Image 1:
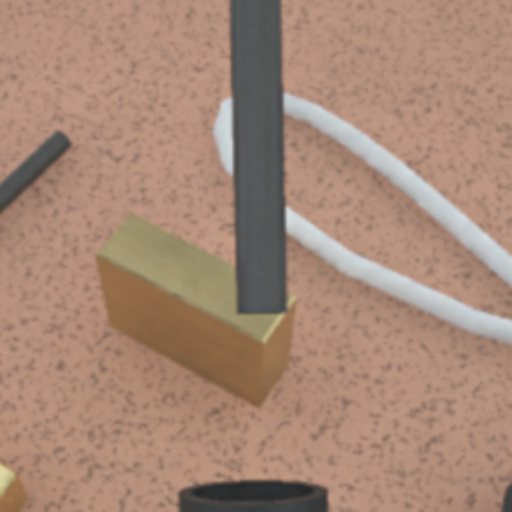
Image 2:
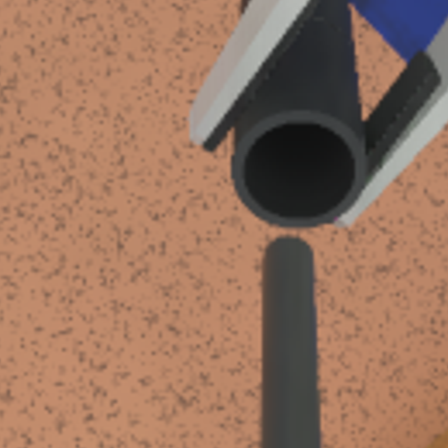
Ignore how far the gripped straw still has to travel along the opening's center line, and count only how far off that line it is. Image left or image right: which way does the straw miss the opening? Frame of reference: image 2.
Image left
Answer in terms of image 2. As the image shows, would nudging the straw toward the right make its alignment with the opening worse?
No
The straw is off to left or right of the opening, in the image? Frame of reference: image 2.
Left
